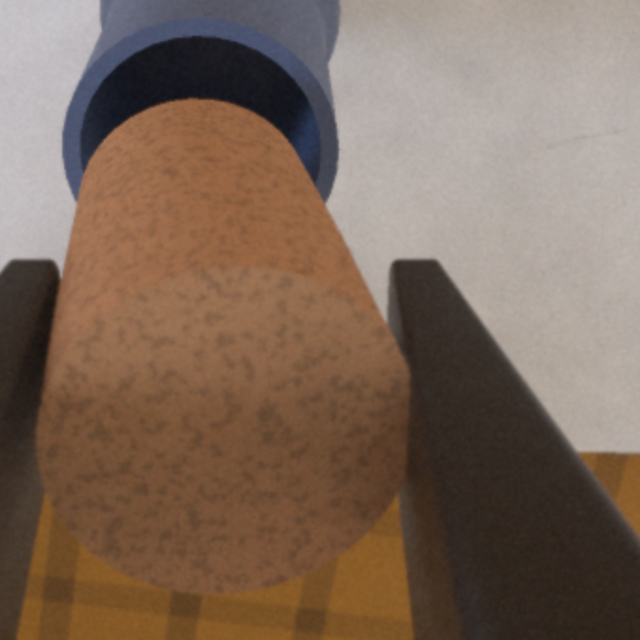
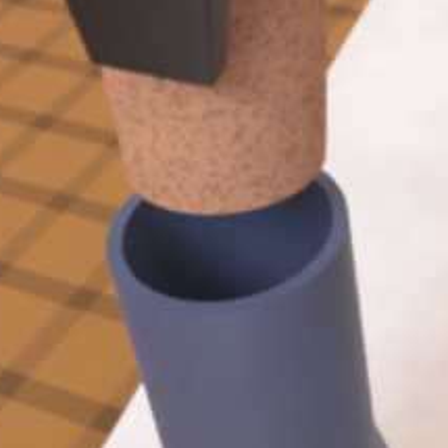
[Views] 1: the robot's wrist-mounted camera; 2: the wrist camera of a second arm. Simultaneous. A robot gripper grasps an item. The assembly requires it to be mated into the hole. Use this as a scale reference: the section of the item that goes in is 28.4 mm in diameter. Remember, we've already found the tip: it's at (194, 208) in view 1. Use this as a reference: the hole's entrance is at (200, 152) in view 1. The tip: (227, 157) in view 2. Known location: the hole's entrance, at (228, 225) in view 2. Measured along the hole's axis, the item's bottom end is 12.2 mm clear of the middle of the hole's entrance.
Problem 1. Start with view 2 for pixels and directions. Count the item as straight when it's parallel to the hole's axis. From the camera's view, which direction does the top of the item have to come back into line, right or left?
Left

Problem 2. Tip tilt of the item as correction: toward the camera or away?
As correction, the tip should be tilted 5.7° away from the camera.

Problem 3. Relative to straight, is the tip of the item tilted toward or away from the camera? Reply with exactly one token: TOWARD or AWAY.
TOWARD

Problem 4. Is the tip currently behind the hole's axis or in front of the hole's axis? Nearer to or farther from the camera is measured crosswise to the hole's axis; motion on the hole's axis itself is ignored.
in front
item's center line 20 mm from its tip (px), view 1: (208, 294)
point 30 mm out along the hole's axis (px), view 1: (184, 264)
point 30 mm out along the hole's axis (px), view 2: (190, 39)
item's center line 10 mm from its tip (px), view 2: (219, 89)
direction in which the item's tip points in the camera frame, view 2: [0.02, 0.88, 0.48]
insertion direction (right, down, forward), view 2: [0.06, 0.81, 0.58]
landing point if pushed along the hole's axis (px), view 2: (241, 227)
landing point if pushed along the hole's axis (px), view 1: (200, 167)

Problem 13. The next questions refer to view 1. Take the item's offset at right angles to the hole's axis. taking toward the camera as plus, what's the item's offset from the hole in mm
-1.9 mm

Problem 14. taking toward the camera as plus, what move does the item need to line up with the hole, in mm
+1.9 mm
